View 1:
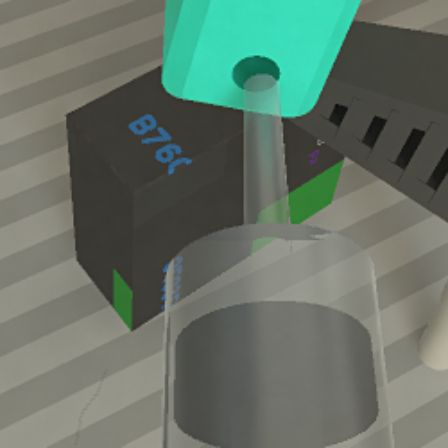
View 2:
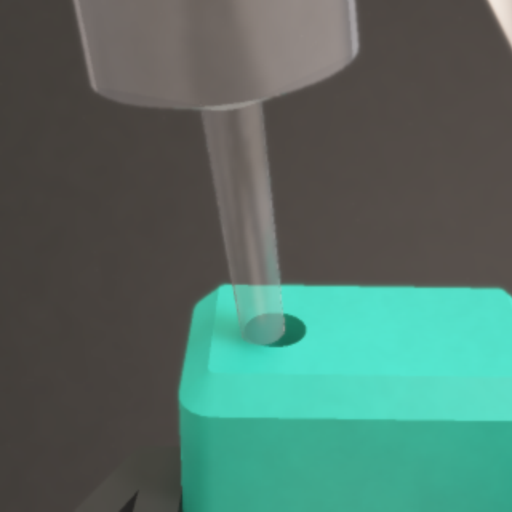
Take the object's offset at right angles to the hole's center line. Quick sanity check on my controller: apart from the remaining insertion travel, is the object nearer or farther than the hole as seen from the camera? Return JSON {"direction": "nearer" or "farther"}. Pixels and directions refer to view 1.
{"direction": "farther"}
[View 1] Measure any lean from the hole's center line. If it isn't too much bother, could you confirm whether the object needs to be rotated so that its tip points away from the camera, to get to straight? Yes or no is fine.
Yes
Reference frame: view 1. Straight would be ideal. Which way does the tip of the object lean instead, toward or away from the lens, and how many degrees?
Toward the lens, 7°
